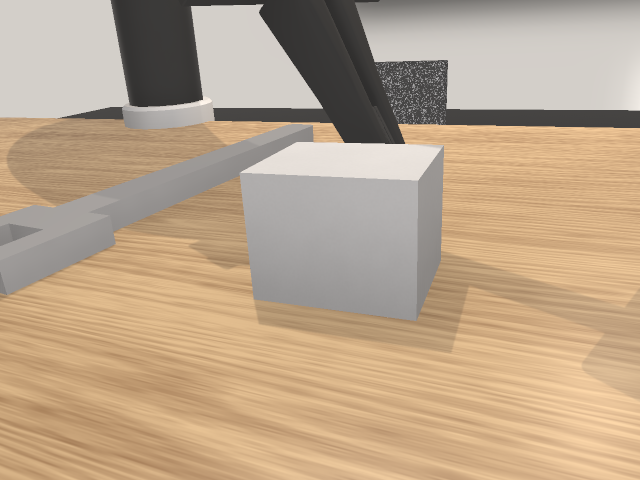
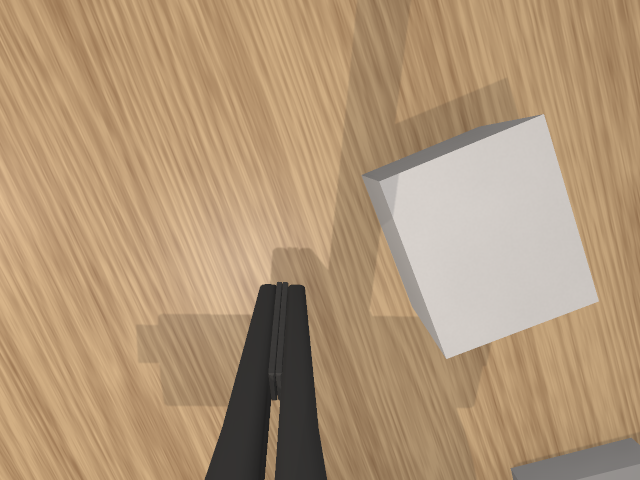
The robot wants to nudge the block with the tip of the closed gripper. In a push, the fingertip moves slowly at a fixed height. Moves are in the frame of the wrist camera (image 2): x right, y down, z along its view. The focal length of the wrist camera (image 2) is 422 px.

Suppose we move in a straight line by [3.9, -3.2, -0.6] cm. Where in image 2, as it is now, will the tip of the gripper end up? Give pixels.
[399, 200]

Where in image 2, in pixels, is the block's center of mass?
[464, 229]

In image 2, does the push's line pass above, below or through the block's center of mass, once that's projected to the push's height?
Above it

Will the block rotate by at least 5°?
Yes.
